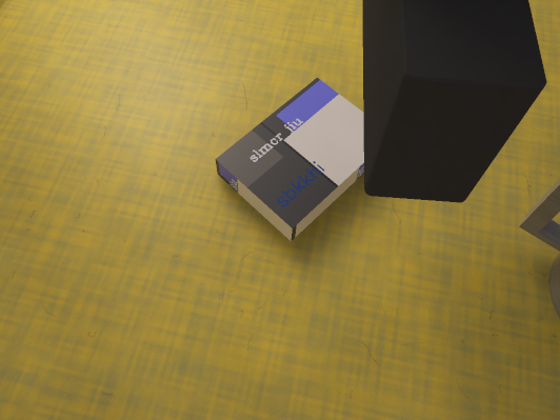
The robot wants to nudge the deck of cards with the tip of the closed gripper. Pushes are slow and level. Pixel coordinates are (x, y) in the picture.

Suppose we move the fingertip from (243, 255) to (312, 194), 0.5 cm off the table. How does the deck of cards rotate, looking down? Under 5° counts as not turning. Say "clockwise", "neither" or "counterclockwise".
counterclockwise
